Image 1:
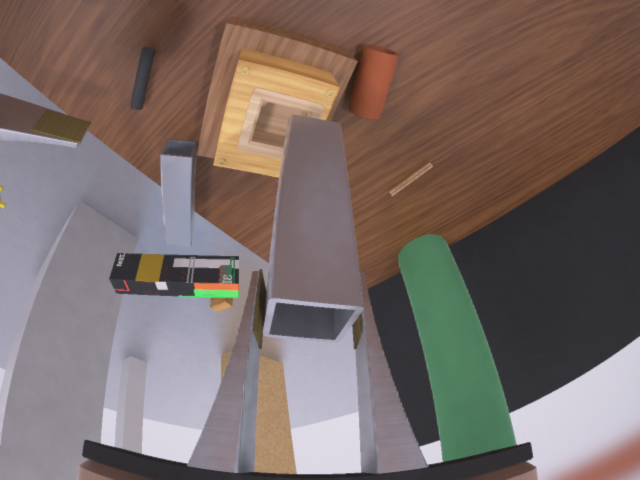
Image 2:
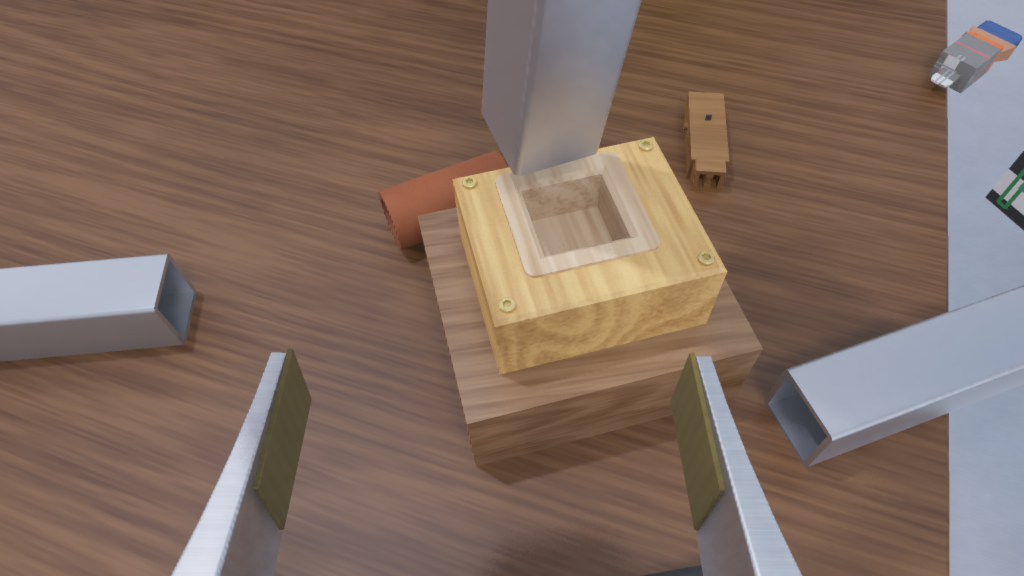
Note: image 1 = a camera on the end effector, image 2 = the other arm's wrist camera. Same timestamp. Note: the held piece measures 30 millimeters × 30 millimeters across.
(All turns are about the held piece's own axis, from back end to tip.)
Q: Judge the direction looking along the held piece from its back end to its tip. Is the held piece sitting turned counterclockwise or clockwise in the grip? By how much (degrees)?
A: 10.8° clockwise

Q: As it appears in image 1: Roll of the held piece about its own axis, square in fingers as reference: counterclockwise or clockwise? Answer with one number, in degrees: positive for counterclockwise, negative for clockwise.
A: -10.8

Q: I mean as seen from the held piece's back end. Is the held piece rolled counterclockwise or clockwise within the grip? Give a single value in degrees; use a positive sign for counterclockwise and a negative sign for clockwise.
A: -10.8

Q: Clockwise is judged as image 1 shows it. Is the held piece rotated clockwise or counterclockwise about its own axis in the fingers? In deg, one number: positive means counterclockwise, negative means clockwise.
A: -10.8
